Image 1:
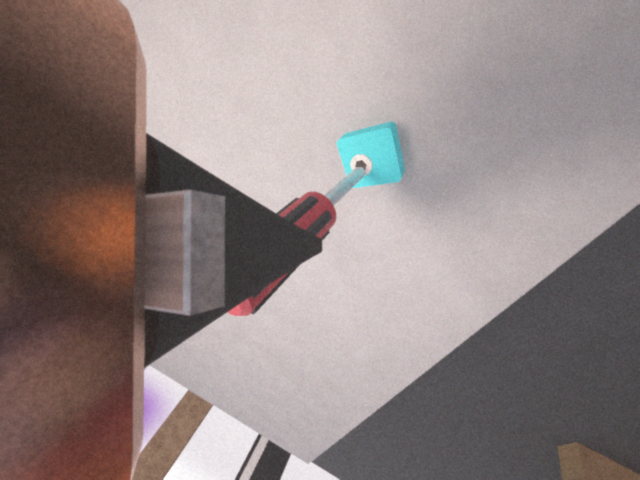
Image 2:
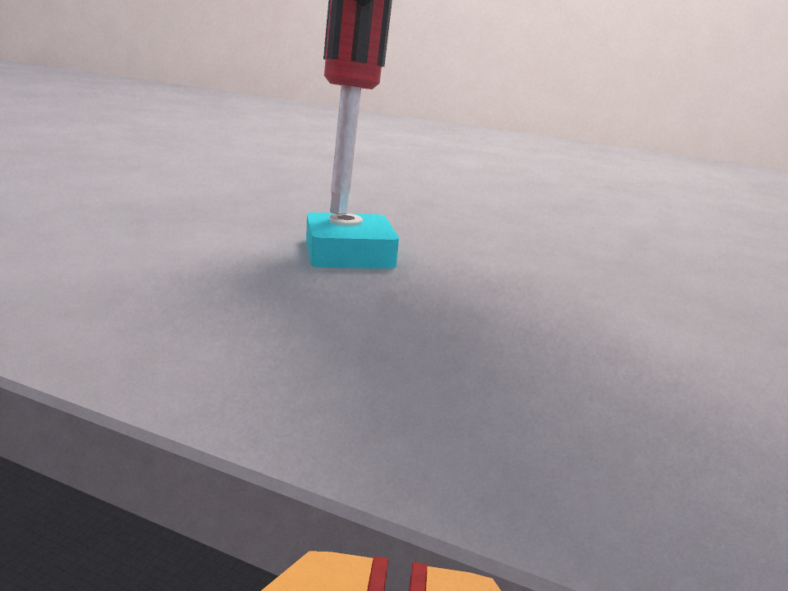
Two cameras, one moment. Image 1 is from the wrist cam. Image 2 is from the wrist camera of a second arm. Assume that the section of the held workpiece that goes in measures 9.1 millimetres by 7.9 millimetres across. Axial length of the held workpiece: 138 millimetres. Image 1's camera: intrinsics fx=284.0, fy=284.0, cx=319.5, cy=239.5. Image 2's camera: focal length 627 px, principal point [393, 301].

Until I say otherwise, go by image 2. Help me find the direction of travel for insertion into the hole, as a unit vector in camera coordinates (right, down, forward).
[-0.09, 0.92, 0.39]
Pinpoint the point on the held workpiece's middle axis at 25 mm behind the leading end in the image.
[343, 160]
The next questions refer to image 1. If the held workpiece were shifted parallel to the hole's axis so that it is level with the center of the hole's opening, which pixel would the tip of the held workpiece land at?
[360, 170]
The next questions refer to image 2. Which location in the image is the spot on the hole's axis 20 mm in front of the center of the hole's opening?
[348, 176]
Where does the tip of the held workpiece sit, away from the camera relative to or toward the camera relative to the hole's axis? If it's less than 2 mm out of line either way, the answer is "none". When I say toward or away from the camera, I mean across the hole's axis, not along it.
none
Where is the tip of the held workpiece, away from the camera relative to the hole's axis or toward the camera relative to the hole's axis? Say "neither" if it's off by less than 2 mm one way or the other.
neither
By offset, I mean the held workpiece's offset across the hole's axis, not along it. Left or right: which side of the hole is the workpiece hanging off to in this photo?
left
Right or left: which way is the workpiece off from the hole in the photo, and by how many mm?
Left, 3.9 mm
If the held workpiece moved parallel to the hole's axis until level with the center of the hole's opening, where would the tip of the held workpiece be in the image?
[337, 216]
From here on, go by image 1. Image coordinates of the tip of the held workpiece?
[360, 171]
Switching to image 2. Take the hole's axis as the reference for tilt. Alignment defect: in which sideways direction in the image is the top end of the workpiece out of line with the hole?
Right
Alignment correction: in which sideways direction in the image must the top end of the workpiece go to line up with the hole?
Left
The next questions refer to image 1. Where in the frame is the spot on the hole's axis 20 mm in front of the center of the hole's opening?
[351, 177]
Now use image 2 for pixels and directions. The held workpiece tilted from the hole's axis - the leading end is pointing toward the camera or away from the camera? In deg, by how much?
6° toward
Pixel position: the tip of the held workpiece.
[338, 213]
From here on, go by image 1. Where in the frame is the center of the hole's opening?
[360, 165]
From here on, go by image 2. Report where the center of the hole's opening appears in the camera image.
[346, 217]
